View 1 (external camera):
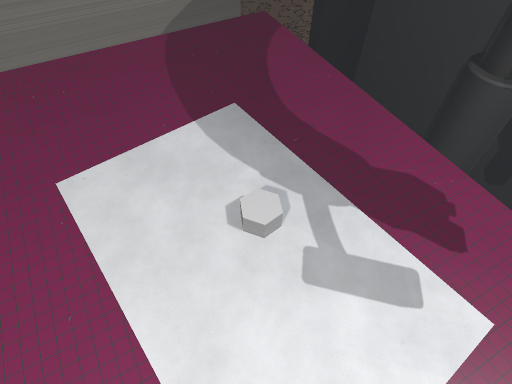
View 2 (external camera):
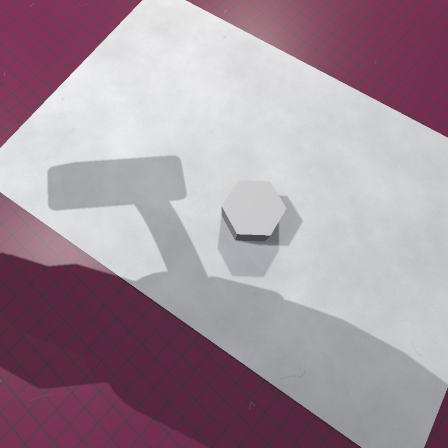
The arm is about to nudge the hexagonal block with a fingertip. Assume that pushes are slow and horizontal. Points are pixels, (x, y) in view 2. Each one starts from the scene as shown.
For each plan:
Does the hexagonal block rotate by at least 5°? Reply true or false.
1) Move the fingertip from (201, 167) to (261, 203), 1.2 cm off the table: true
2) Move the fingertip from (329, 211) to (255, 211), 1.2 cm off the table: false
